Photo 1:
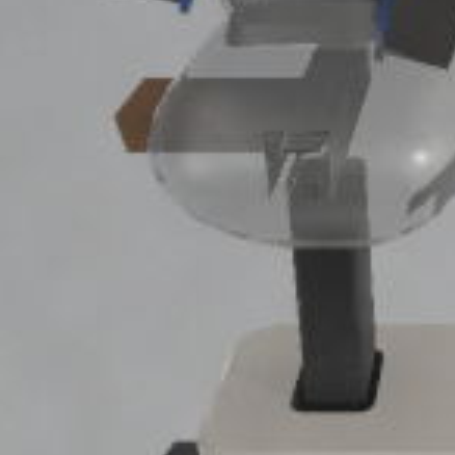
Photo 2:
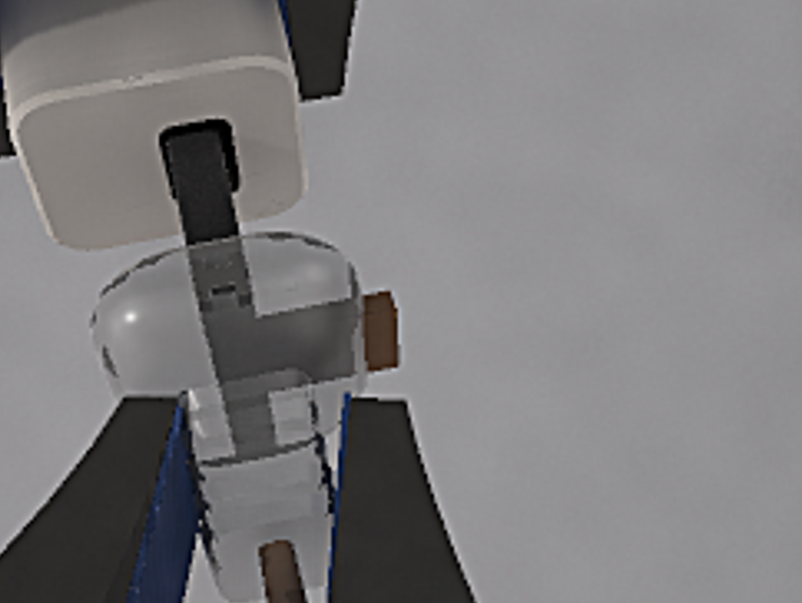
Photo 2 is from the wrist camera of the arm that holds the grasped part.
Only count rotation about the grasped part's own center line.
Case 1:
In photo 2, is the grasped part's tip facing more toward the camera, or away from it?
away

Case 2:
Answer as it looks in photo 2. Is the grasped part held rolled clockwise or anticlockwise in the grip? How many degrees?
0.9° anticlockwise

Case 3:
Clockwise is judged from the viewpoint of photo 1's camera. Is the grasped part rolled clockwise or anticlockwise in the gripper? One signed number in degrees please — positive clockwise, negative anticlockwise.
-0.9
